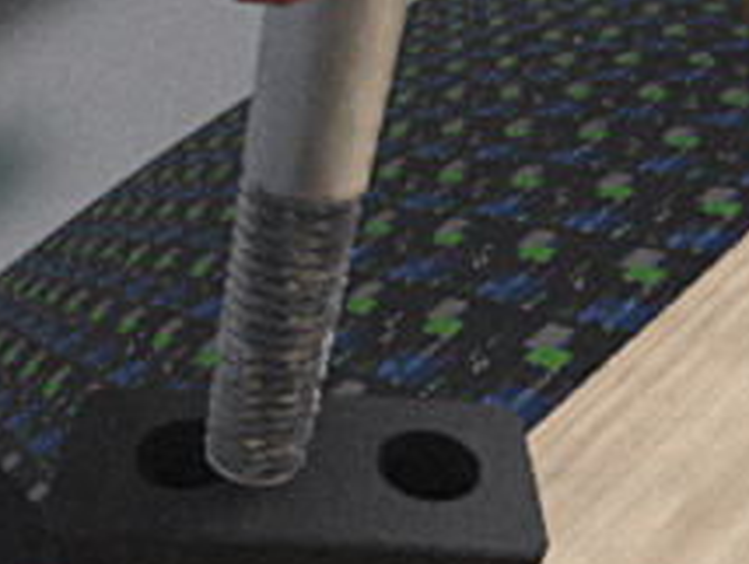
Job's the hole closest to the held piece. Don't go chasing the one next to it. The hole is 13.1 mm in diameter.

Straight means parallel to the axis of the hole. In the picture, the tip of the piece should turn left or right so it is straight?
right
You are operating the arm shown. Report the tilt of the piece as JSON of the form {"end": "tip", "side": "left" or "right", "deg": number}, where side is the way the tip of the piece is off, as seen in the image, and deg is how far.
{"end": "tip", "side": "left", "deg": 7.8}
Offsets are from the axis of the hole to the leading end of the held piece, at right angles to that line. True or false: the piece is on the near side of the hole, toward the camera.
True
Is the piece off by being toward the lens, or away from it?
Toward the lens, 1.9 mm.
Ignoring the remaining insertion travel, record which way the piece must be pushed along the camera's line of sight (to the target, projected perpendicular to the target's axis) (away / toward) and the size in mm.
Away, 1.9 mm
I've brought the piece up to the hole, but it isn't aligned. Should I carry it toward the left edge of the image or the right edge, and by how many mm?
The left edge, 8.0 mm
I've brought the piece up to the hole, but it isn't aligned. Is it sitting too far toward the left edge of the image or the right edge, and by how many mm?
The right edge, 8.0 mm
